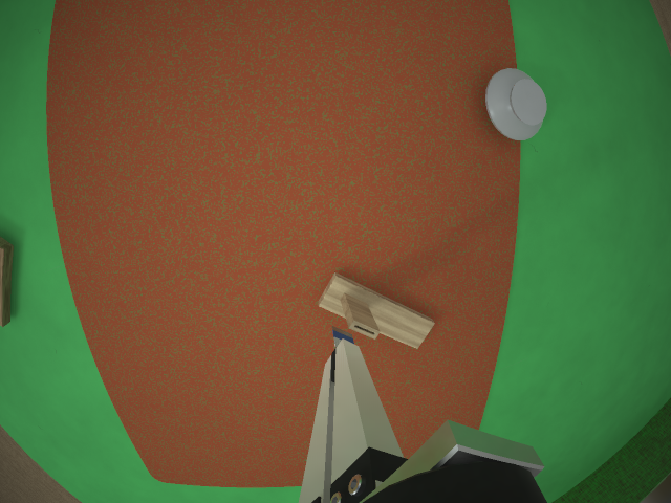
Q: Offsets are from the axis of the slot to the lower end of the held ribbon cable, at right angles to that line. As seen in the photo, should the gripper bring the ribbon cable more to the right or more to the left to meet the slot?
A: It should bring it more to the right.

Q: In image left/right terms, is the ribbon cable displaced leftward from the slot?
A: Yes

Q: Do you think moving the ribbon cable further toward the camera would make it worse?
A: Yes
